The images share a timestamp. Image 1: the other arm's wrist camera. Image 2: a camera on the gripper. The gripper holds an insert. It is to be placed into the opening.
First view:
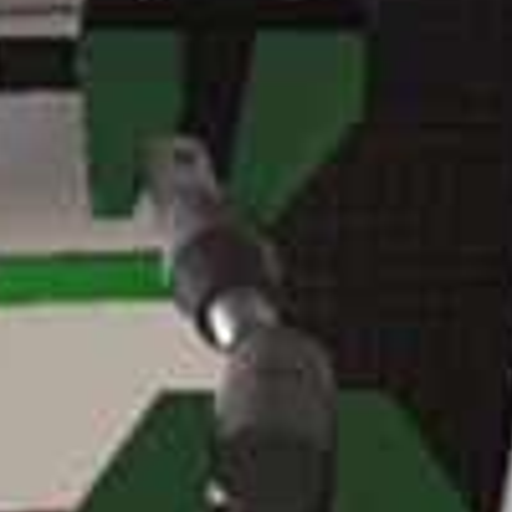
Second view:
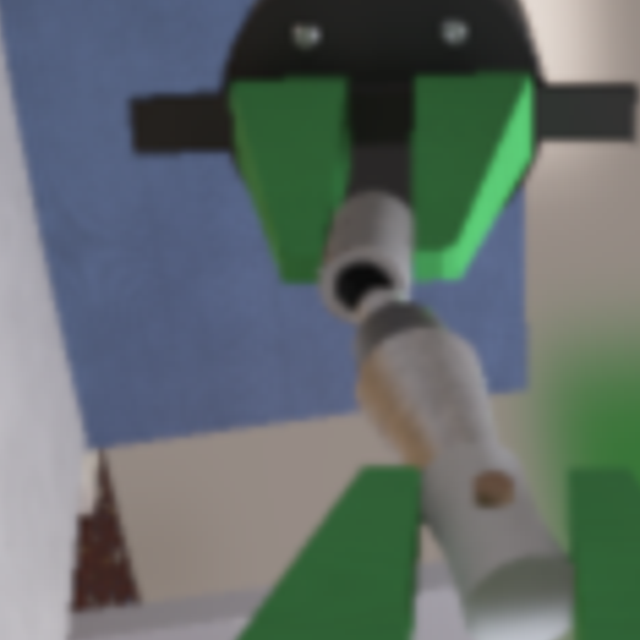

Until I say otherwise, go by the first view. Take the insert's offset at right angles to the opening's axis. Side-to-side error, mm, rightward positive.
-4.1 mm

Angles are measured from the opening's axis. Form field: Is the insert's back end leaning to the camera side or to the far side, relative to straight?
The back end leans 2° to the far side.

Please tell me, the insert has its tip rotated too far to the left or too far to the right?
Too far to the right.
